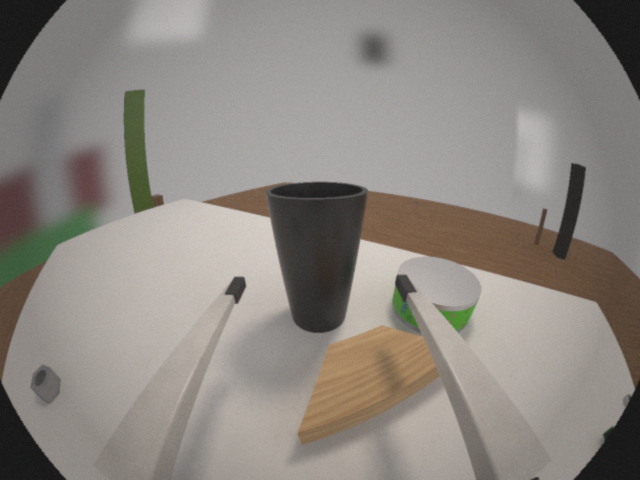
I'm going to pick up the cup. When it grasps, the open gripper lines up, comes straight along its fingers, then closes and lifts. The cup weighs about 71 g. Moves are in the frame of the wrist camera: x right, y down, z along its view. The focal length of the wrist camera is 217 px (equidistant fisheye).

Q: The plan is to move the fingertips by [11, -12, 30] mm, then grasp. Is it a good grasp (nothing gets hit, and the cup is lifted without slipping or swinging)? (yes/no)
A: no
